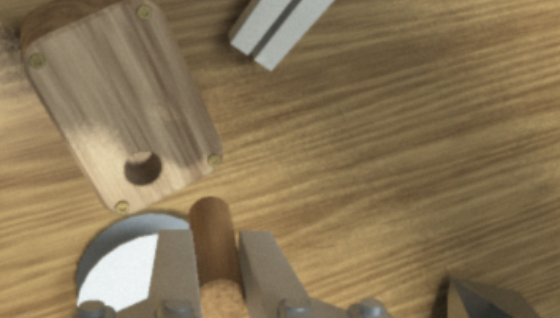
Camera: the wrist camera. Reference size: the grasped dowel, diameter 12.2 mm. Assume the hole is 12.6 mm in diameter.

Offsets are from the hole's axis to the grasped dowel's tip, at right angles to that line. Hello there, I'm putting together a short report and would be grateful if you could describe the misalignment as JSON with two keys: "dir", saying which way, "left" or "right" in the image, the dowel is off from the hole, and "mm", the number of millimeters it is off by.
{"dir": "right", "mm": 12.2}
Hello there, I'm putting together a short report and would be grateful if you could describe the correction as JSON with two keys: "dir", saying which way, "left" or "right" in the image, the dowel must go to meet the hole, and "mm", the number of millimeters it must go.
{"dir": "left", "mm": 12.2}
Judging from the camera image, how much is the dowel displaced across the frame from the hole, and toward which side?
12.2 mm toward the right
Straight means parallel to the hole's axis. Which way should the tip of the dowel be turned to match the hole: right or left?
Left
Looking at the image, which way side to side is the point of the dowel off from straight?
Right
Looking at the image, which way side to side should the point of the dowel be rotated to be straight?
Left
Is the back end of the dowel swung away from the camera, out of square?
No
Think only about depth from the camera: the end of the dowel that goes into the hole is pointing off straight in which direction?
Away from the camera
